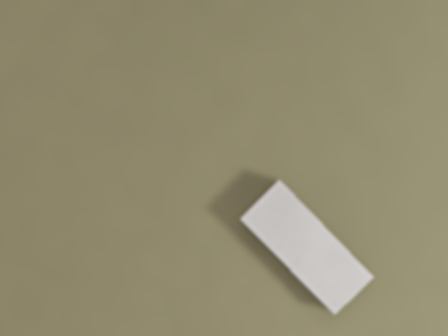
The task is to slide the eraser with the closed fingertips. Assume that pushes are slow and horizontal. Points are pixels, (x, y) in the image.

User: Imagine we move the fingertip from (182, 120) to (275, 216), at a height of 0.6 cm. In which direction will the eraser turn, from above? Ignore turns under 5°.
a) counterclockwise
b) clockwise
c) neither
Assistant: c
